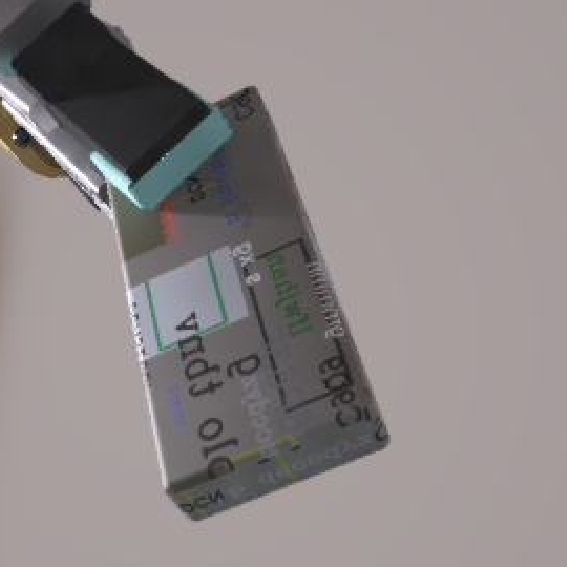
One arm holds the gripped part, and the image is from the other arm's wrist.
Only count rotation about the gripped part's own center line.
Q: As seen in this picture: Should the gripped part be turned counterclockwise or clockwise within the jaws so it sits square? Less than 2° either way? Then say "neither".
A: Counterclockwise
